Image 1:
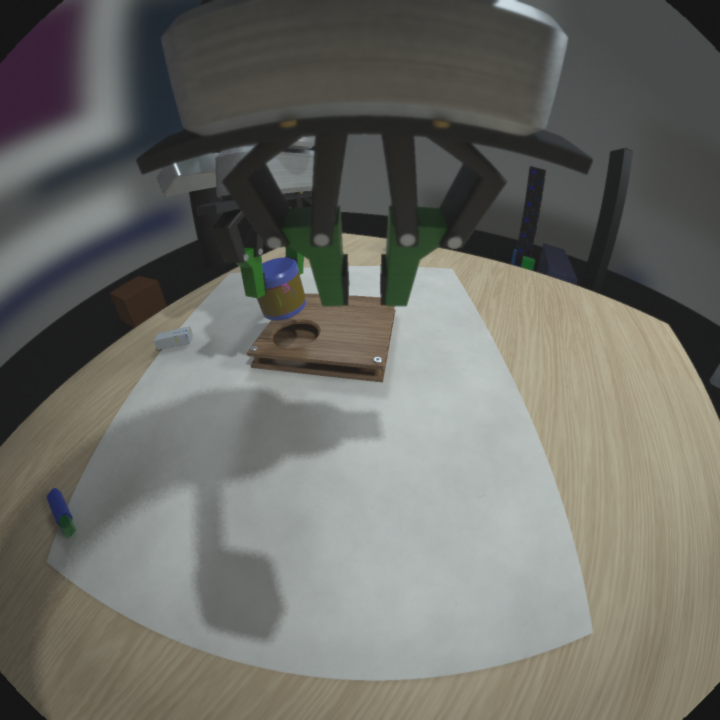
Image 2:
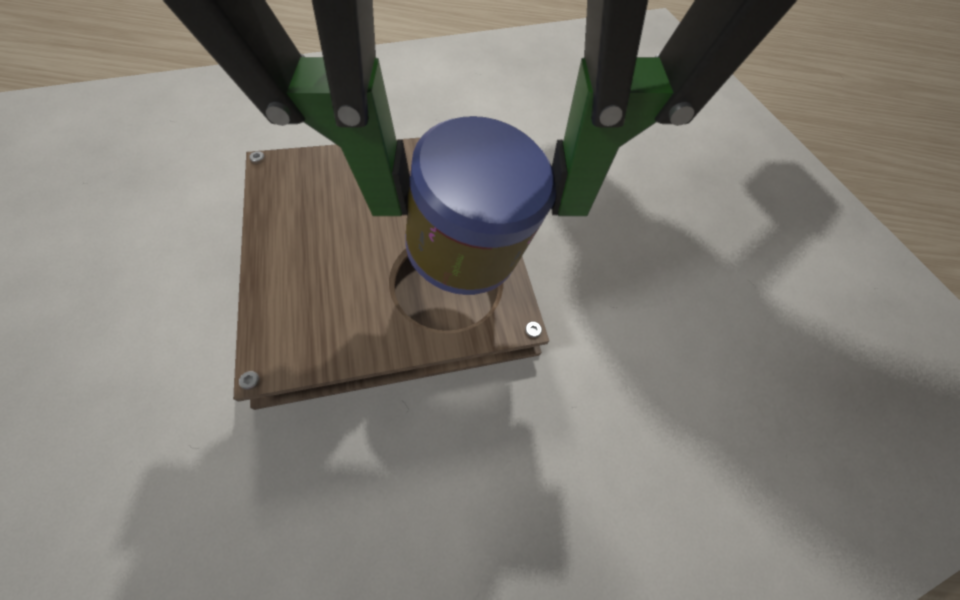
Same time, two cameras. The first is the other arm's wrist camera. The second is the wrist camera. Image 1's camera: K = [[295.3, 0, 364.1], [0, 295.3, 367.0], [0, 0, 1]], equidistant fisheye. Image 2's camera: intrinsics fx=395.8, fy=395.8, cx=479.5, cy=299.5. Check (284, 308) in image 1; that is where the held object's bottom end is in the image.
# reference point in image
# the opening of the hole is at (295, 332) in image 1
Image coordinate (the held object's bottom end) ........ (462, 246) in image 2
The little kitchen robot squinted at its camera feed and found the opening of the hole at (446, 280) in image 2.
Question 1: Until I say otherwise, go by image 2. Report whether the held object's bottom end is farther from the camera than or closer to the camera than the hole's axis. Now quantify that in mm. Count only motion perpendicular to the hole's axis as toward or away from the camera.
2.3 mm closer

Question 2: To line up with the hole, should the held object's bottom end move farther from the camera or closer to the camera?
Farther

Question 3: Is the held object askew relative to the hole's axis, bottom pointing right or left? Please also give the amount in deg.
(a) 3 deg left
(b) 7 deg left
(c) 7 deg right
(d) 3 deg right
b

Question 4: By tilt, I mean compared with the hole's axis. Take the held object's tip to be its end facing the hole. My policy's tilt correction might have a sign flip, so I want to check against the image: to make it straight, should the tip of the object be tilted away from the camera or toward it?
The tip should be tilted toward the camera.
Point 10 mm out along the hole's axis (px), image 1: (293, 323)
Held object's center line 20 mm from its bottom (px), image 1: (278, 288)
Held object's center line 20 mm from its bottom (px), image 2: (473, 212)
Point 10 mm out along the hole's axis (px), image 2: (447, 268)
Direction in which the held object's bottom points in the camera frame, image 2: [-0.21, 0.40, 0.89]
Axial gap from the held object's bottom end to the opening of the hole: 29.0 mm
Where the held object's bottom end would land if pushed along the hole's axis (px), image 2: (458, 286)
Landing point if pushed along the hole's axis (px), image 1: (290, 335)

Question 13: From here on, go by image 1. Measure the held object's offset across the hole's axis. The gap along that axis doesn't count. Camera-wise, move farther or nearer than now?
Farther
